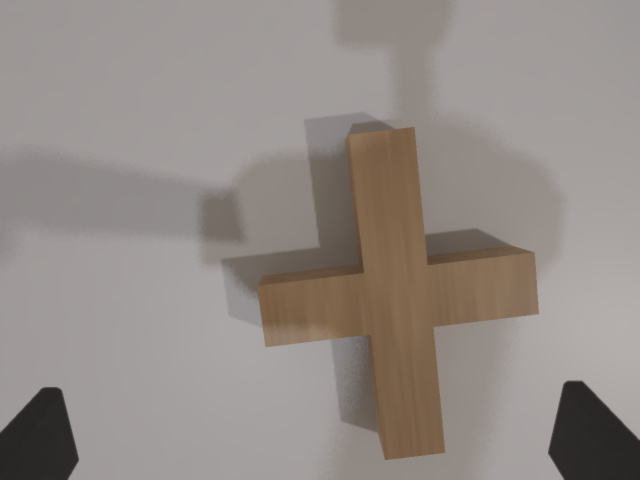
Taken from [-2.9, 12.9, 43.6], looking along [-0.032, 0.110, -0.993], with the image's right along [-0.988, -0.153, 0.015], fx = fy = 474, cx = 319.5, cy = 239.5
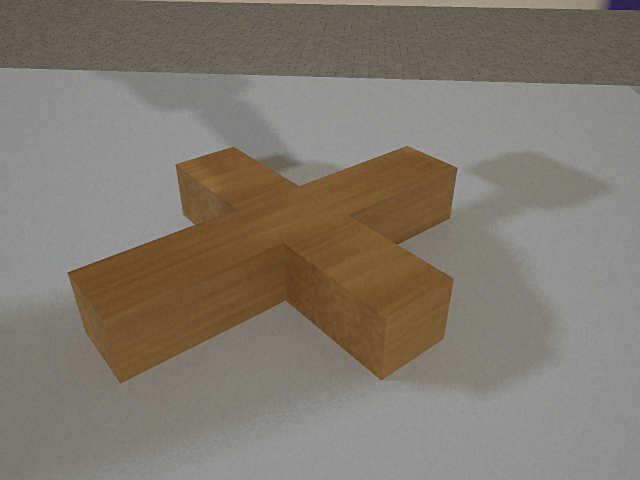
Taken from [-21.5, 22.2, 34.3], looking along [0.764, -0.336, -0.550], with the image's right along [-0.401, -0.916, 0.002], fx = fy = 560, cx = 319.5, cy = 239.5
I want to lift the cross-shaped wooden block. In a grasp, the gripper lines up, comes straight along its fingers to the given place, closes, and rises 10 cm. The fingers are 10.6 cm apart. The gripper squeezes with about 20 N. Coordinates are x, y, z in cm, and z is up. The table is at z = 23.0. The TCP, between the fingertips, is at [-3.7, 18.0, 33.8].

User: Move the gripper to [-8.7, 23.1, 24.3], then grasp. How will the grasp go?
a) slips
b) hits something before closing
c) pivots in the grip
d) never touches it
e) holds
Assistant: e

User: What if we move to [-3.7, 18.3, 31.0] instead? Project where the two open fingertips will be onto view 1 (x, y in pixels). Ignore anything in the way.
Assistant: [120, 387] and [501, 382]

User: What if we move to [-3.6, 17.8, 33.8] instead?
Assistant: [69, 417] and [554, 410]

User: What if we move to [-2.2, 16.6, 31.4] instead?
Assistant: [66, 324] and [467, 319]

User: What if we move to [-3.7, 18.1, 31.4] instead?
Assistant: [116, 385] and [509, 380]
